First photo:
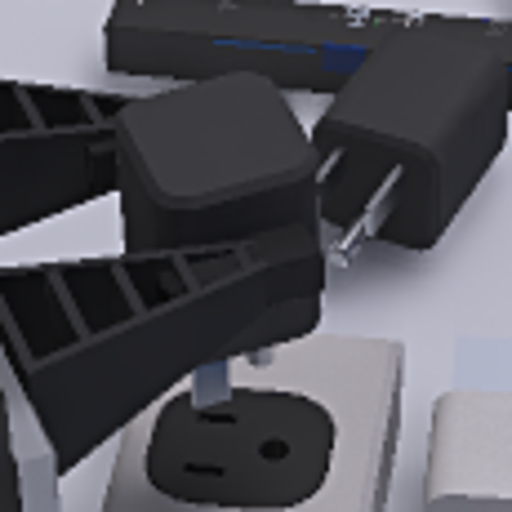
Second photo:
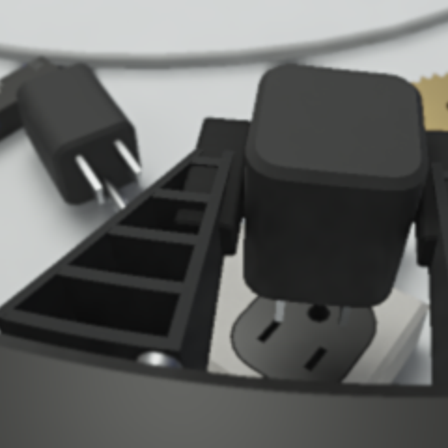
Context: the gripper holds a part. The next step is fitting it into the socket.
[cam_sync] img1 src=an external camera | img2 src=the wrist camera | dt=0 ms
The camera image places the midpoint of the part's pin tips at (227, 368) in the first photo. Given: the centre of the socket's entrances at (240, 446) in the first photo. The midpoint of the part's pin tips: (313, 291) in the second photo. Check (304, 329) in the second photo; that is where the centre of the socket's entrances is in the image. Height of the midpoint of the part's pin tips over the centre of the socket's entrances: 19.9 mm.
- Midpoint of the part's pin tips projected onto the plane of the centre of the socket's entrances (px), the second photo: (309, 337)
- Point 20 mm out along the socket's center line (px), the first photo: (236, 360)
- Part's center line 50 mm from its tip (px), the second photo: (339, 122)
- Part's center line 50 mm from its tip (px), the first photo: (214, 139)
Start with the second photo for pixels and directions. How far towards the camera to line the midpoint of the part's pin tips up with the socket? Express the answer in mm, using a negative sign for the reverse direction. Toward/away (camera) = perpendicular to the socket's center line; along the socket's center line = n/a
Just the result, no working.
-2.1
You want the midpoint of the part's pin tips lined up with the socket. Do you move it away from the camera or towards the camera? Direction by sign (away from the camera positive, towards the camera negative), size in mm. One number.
2.1
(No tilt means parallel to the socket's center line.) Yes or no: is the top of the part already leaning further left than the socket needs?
no
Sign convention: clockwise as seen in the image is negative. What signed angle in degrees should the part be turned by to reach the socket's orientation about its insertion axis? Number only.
-30
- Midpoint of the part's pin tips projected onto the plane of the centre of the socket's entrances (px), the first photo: (231, 454)
